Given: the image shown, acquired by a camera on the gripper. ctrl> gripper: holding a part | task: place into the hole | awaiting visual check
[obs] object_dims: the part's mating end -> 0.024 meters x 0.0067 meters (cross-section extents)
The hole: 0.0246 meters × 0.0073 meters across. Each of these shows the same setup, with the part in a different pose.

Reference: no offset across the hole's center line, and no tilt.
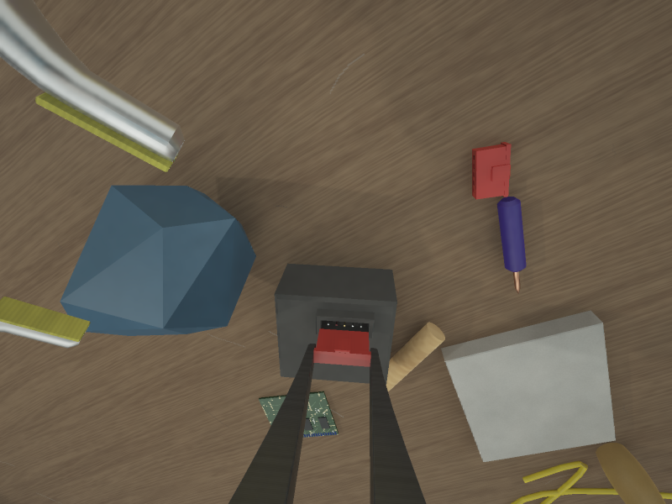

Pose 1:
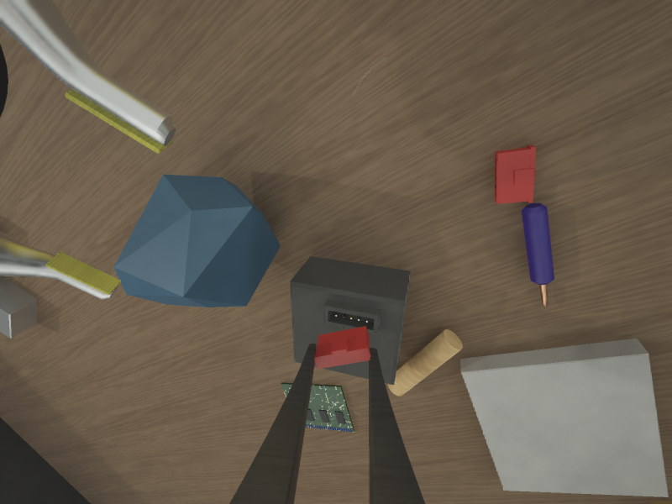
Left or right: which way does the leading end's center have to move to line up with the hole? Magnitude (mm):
right, 0.1 mm
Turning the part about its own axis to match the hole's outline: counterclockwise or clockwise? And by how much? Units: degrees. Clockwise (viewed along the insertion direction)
clockwise, 17.8°
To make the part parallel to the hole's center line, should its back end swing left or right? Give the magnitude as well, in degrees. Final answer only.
left, 11.9°
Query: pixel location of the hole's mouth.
(350, 320)
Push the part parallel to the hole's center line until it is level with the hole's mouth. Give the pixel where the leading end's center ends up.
(350, 320)

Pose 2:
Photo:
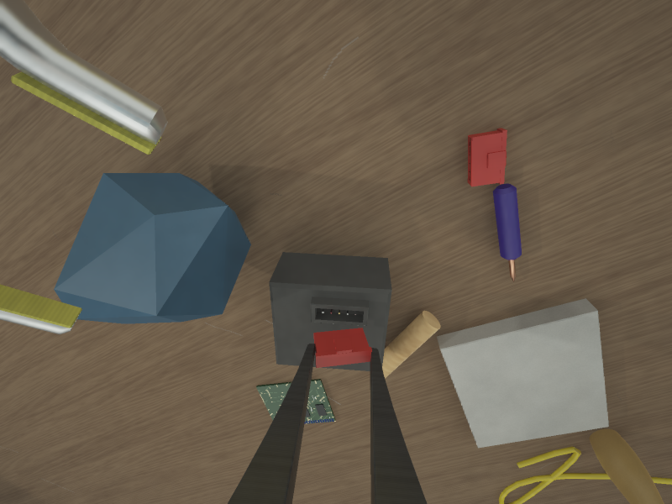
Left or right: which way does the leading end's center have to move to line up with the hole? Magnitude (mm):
left, 0.6 mm
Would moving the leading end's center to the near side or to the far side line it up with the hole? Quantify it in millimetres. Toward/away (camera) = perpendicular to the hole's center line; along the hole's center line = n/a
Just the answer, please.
near side, 4.6 mm
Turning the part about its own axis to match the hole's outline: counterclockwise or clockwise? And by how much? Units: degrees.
0.0°
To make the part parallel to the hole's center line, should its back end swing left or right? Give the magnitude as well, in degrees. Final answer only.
left, 14.0°
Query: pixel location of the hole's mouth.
(339, 315)
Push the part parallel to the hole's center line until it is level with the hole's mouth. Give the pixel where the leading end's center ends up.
(339, 322)

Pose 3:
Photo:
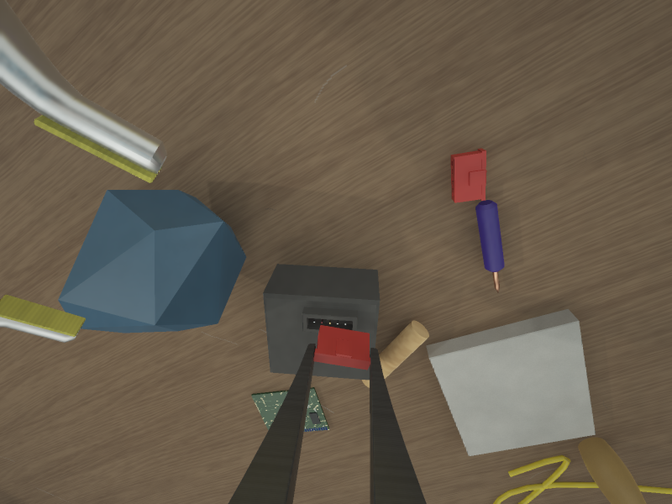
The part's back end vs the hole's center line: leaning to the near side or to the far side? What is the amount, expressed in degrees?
far side, 13.3°
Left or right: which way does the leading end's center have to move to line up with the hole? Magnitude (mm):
left, 7.6 mm
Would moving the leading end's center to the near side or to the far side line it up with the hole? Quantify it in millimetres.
far side, 6.8 mm
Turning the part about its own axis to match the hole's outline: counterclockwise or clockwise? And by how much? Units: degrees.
counterclockwise, 9.7°
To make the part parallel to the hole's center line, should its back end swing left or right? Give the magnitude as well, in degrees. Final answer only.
left, 1.3°
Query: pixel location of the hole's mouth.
(329, 325)
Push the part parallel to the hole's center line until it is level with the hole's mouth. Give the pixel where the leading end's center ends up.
(345, 316)

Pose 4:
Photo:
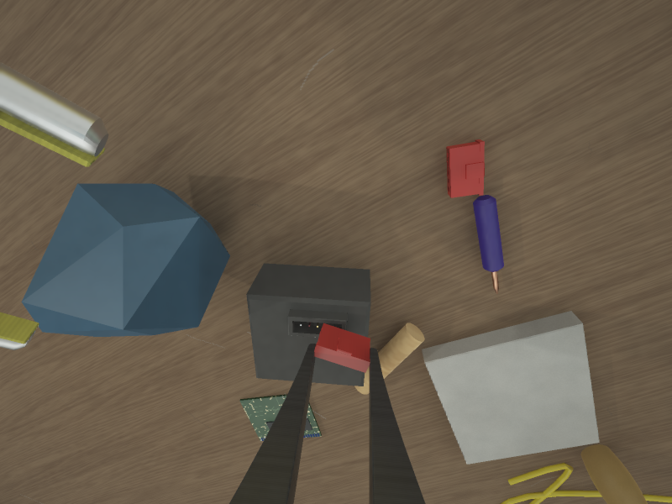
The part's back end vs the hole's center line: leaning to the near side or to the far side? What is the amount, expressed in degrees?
far side, 1.7°
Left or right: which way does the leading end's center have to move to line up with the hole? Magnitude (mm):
left, 14.1 mm
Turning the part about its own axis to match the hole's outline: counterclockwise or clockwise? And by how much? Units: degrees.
counterclockwise, 15.9°
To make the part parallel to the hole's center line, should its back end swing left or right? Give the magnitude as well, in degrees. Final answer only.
right, 2.8°
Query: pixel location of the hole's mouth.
(317, 328)
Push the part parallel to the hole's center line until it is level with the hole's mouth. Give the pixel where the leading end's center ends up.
(345, 332)

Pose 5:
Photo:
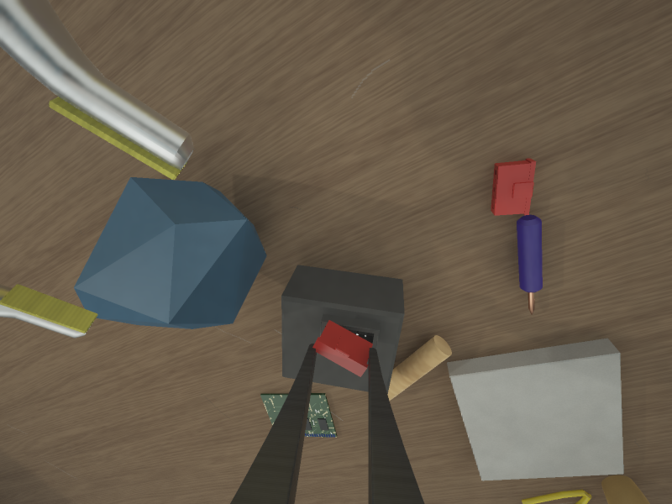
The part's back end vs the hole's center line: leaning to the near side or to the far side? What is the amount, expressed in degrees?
far side, 1.8°
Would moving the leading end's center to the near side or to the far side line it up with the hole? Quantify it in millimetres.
far side, 2.6 mm
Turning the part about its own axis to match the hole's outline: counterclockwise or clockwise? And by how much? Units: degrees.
counterclockwise, 18.5°
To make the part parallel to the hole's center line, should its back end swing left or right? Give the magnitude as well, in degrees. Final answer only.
right, 9.2°
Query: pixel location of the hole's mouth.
(348, 335)
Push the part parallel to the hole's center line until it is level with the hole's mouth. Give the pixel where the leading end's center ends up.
(349, 331)

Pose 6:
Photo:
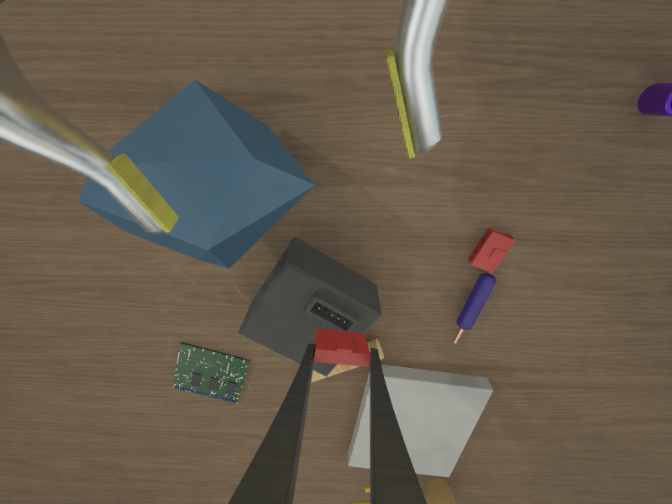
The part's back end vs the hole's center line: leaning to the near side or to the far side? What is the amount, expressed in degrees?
near side, 1.5°
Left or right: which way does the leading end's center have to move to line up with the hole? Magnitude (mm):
left, 4.3 mm
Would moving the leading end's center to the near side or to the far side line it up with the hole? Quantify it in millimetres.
far side, 3.9 mm
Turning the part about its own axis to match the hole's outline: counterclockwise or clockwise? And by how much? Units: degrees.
clockwise, 21.7°
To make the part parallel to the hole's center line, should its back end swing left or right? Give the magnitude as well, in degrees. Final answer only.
left, 5.6°
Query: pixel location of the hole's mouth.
(332, 316)
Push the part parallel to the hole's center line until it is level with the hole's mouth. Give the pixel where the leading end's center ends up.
(340, 311)

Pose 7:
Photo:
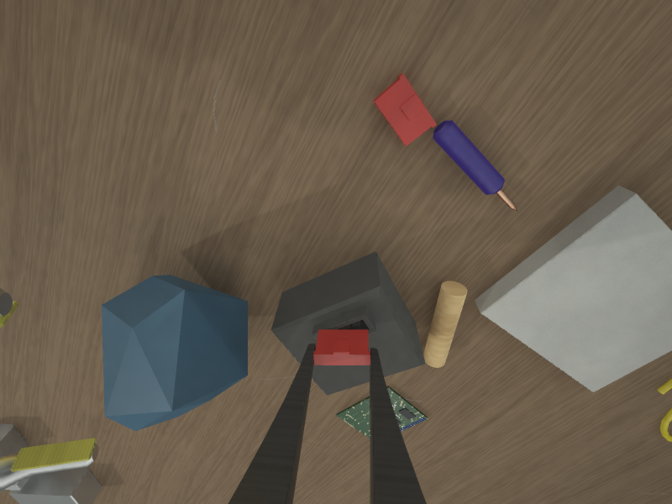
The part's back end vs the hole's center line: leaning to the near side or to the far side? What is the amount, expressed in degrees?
far side, 2.1°
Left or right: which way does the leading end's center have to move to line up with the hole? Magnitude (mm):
0.0 mm
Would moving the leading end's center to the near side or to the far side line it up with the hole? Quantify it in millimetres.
far side, 0.2 mm
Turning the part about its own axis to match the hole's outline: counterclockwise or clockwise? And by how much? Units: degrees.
counterclockwise, 24.4°
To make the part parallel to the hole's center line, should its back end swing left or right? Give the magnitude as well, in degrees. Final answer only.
right, 1.7°
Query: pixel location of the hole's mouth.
(343, 333)
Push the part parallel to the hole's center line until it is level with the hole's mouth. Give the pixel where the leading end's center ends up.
(343, 332)
